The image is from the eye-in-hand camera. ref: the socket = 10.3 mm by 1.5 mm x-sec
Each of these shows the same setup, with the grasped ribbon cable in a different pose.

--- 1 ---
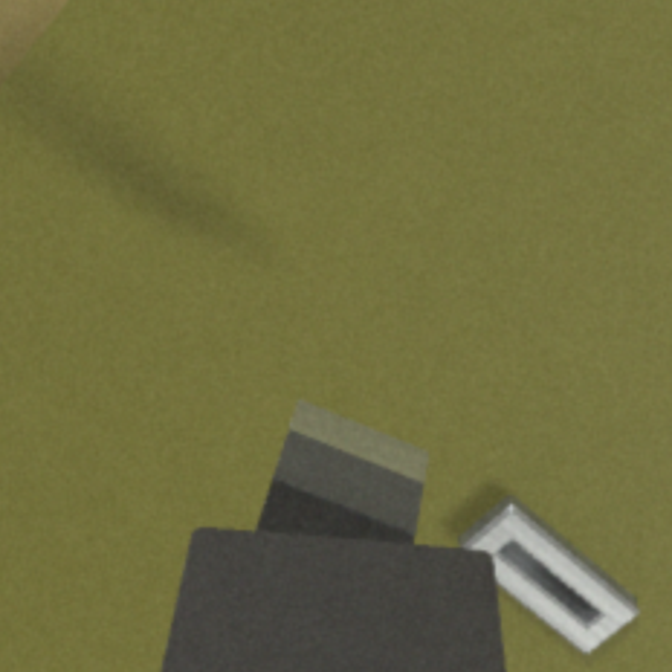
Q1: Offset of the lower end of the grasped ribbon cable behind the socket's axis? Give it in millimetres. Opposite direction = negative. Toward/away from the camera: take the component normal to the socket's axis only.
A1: -20.1
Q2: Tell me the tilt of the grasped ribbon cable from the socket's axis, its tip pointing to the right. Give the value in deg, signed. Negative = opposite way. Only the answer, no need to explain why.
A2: 6
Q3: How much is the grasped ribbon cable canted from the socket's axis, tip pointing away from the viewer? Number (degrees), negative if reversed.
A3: -1
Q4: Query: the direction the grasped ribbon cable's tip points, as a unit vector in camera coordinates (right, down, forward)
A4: [0.12, -0.53, 0.84]

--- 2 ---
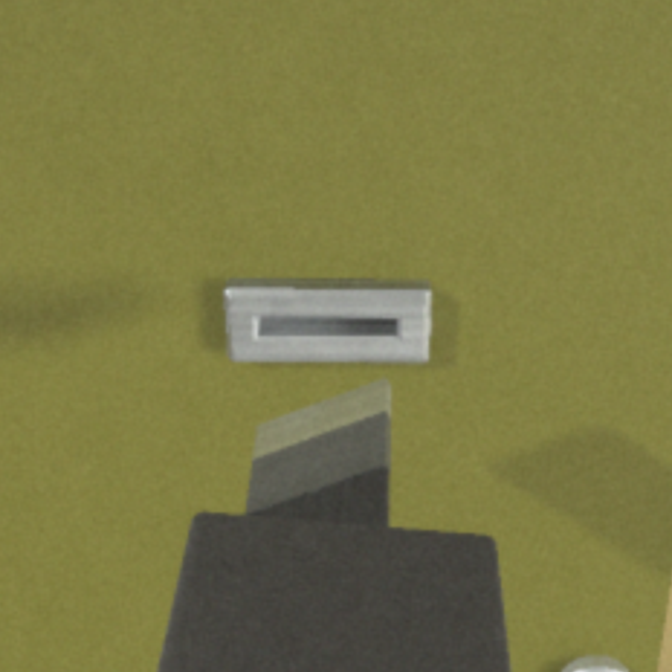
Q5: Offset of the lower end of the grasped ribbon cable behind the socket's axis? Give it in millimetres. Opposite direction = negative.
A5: -0.1
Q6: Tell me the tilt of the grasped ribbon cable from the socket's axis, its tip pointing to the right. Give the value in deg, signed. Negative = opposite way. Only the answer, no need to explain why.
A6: 0
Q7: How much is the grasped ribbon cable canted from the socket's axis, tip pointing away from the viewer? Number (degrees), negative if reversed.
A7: 0
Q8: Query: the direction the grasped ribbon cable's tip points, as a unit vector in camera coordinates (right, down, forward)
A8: [0.02, -0.58, 0.81]

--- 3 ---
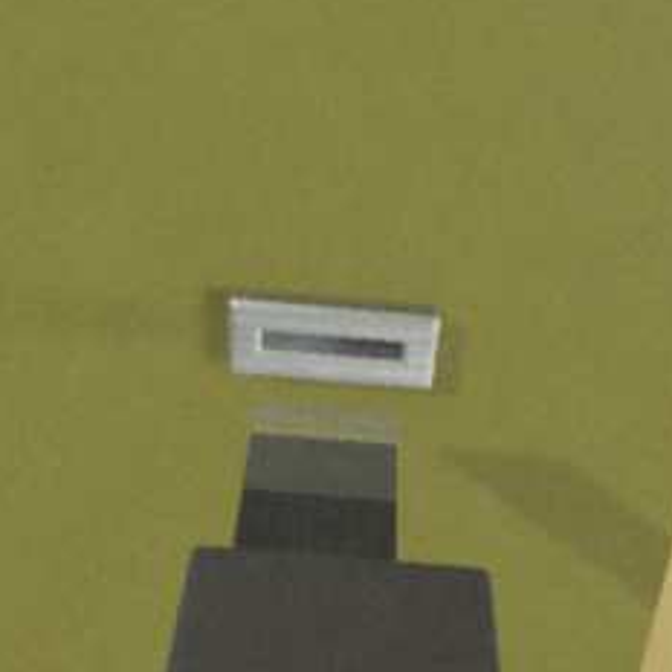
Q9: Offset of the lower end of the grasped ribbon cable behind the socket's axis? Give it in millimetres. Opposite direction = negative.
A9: 0.0
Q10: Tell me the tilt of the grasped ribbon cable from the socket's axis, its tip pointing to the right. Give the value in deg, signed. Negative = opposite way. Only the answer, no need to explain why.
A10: 0
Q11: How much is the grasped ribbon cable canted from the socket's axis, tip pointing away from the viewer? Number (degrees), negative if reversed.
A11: 0
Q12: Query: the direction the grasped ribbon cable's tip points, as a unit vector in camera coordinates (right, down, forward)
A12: [0.03, -0.58, 0.82]

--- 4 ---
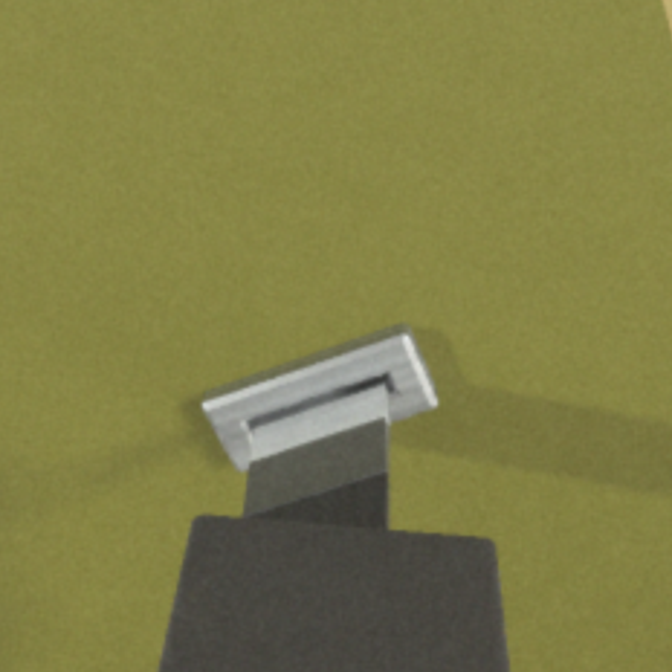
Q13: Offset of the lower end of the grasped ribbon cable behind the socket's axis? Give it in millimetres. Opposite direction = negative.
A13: 0.0
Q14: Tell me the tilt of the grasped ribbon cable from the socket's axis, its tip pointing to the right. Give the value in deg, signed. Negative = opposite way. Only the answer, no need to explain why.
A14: 0
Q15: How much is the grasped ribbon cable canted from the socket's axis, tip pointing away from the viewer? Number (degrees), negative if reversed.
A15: 0
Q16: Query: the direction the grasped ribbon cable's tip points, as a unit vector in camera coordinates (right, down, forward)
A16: [0.01, -0.57, 0.82]

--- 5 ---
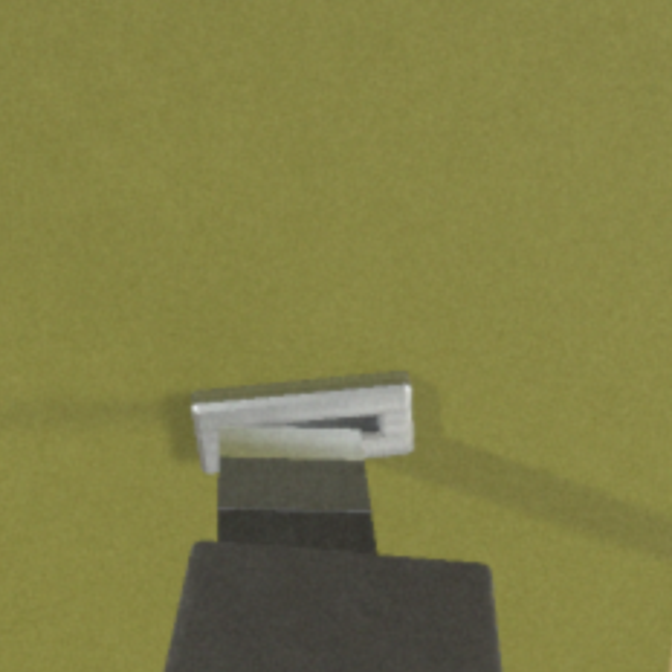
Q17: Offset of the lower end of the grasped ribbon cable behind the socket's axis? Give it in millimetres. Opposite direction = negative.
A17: -1.2
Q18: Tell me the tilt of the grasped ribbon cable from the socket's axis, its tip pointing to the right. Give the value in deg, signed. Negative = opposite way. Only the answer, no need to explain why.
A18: 0
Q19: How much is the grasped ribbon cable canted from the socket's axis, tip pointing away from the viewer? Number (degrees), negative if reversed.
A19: 8
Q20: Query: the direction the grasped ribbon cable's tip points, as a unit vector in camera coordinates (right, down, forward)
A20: [-0.07, -0.53, 0.84]

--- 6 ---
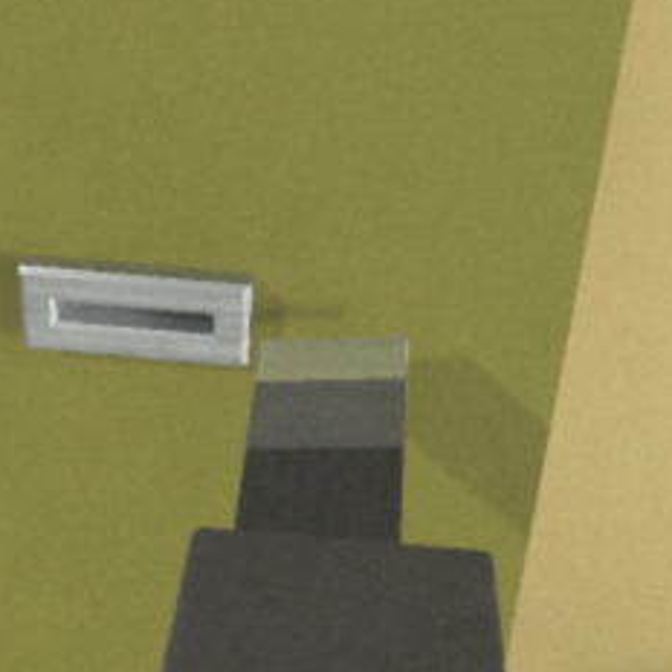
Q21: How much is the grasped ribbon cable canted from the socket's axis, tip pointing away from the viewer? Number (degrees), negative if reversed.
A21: -10
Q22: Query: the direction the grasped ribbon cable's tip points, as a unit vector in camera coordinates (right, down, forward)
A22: [0.05, -0.71, 0.70]

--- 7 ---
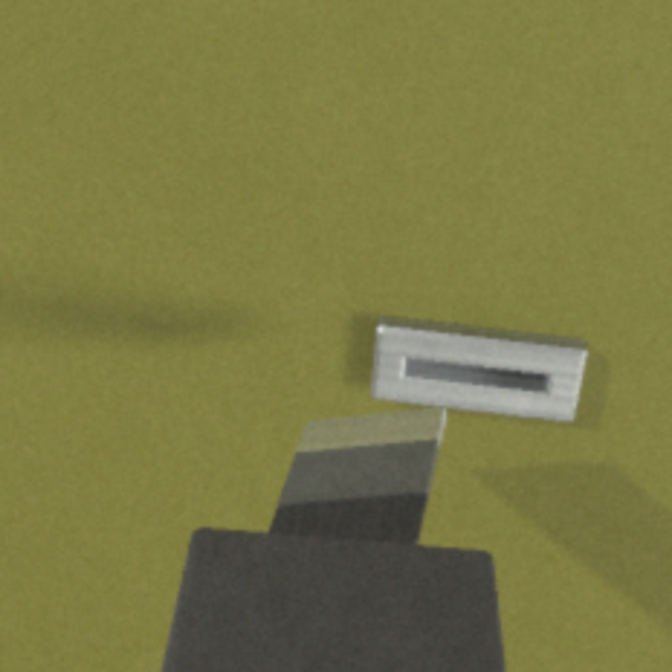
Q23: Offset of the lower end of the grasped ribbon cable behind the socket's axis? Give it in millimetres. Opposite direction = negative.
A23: -0.5
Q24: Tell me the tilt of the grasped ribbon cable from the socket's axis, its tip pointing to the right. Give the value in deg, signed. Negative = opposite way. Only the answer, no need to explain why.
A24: 4
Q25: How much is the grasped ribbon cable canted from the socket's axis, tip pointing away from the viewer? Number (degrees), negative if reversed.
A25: 0
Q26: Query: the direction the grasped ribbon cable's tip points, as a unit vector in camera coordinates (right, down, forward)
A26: [0.16, -0.55, 0.82]

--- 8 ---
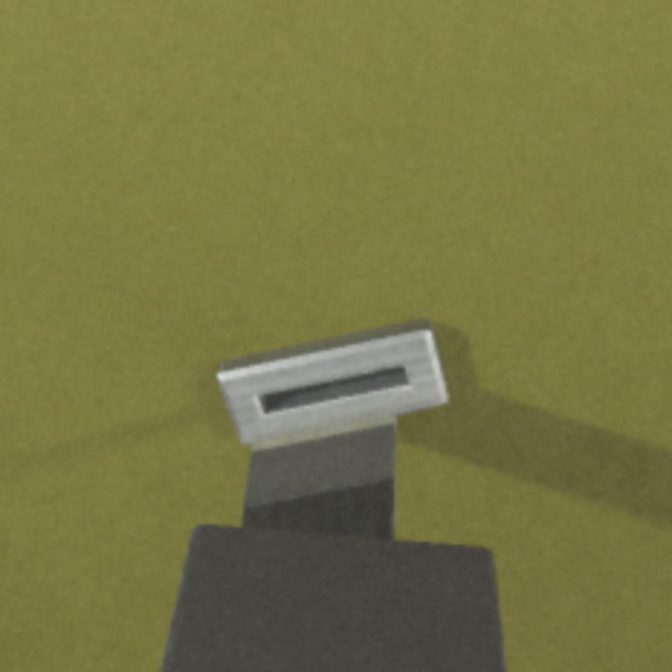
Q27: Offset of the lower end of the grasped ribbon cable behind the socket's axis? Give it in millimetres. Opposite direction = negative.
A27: 0.1
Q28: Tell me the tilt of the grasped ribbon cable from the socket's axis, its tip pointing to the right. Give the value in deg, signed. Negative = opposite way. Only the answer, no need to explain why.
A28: 0
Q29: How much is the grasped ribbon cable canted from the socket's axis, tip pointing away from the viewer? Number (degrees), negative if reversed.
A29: 0
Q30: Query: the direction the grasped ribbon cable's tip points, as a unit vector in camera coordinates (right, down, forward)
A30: [0.02, -0.58, 0.82]
